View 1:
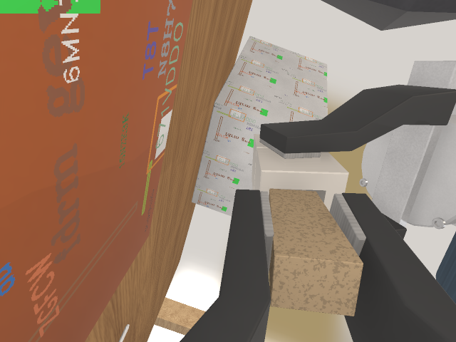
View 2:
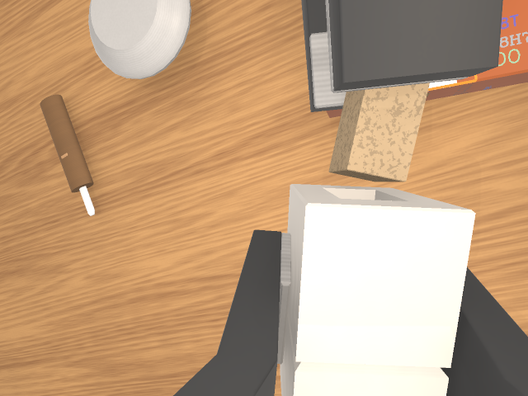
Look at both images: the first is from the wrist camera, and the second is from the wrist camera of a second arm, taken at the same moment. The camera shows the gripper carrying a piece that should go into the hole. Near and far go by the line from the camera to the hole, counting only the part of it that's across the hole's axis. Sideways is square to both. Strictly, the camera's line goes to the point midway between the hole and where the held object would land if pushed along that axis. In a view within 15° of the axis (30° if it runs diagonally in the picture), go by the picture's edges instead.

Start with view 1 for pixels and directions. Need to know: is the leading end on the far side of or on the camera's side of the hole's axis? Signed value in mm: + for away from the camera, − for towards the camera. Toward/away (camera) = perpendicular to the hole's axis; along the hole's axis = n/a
-2.8

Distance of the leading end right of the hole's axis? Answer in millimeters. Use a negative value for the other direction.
-2.9

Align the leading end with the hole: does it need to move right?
yes

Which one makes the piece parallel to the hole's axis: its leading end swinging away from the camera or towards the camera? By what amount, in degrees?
towards, 10.6°

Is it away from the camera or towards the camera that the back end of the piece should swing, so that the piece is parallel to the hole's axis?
away

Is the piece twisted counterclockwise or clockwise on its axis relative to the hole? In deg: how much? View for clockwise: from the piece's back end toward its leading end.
0.0°

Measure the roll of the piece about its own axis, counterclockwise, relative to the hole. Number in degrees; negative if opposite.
0.0
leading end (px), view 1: (291, 205)
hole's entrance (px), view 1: (300, 204)
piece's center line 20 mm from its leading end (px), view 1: (299, 232)
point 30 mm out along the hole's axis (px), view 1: (327, 268)
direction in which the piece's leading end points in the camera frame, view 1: [0.13, -0.24, 0.96]
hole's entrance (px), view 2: (360, 193)
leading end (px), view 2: (362, 176)
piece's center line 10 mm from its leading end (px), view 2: (374, 125)
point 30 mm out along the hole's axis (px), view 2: (376, 17)
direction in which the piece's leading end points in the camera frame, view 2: [-0.20, 0.98, 0.08]
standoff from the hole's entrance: 2.9 mm
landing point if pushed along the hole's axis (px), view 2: (361, 191)
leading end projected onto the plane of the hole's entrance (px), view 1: (289, 200)

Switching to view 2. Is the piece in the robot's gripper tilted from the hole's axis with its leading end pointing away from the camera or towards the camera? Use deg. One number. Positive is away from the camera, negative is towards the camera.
-7.8

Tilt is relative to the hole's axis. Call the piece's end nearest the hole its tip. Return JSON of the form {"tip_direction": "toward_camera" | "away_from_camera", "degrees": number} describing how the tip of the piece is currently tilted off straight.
{"tip_direction": "toward_camera", "degrees": 7.8}
